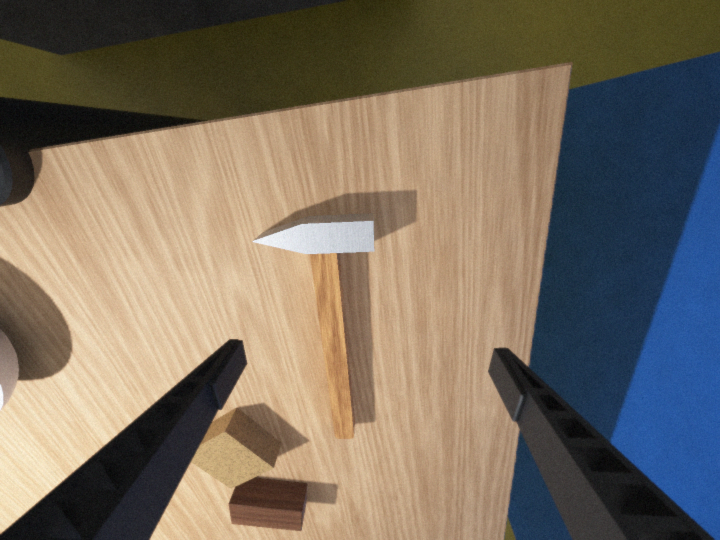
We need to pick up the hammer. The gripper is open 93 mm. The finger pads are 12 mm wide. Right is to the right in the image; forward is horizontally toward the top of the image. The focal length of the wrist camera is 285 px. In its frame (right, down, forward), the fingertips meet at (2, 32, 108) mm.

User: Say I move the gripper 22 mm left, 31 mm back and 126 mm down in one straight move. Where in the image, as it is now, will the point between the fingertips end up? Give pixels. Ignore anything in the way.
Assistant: (342, 279)

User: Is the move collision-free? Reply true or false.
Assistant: true
